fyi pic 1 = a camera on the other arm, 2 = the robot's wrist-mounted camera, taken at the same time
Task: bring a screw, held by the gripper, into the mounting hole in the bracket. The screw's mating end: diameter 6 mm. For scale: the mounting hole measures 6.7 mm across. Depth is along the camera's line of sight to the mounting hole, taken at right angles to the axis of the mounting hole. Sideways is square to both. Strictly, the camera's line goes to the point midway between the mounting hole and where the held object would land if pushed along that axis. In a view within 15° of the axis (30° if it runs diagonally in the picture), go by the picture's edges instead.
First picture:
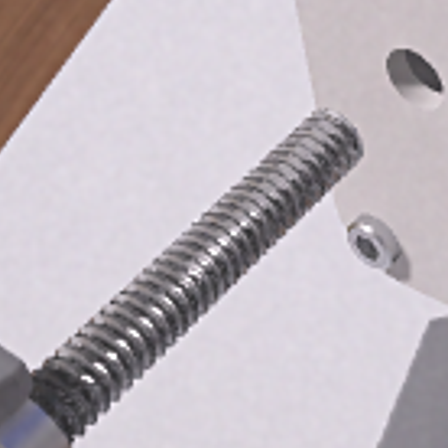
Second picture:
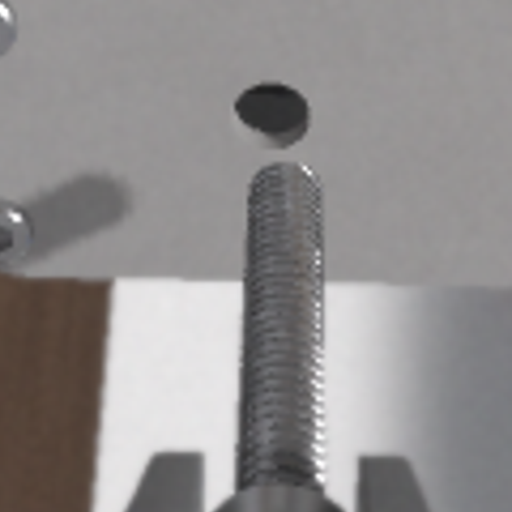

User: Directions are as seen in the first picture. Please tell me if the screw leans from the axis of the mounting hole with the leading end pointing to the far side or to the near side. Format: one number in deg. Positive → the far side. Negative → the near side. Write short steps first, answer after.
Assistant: If it were straight, the screw would be seen about 58° from end-on
It's seen about 55° from end-on
Its rear end leans 58 - 55 = 3° to the near side, so its leading end points to the far side
Final answer: 3
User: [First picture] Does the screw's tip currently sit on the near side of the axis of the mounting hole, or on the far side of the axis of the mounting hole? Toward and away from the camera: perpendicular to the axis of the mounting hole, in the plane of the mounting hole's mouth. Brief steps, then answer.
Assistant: The first picture: leading end at (338,135), mounting hole at (414,79)
The second picture: leading end at (285,189), mounting hole at (271,116)
Let g be the gap along the axis, d the offset away from the first picture's camera, and s the offset downward in the first picture
s ≈ -0.7 mm
In the first picture it looks 8.1 mm out along the axis: 0.81 g + 0.59 d = 8.1
In the second picture it looks 5.7 mm out along the axis: 0.51 g - 0.57 d + 0.65 s = 5.7
Solving: g = 10.8 mm, d = -1.1 mm
Final answer: near side
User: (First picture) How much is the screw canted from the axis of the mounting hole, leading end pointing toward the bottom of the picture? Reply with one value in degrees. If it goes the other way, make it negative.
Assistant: -2
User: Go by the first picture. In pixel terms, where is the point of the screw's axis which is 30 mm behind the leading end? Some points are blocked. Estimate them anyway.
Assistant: (93,369)
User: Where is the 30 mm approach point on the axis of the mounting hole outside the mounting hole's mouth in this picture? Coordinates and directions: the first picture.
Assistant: (184,281)
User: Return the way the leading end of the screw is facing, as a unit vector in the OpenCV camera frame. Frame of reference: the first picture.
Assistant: [0.52, -0.53, 0.67]
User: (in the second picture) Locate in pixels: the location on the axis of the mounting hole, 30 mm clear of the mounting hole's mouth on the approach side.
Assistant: (263,335)
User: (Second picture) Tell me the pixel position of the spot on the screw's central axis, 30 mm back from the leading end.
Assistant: (280,462)
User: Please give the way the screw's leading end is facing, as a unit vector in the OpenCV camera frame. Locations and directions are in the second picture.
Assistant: [-0.01, -0.57, 0.82]
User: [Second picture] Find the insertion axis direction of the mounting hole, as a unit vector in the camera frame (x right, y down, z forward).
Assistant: [-0.01, -0.53, 0.85]
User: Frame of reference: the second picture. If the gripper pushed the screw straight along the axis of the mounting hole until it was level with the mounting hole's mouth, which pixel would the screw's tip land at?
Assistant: (287,119)
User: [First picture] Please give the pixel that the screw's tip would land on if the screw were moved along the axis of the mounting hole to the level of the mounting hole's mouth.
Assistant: (415,68)
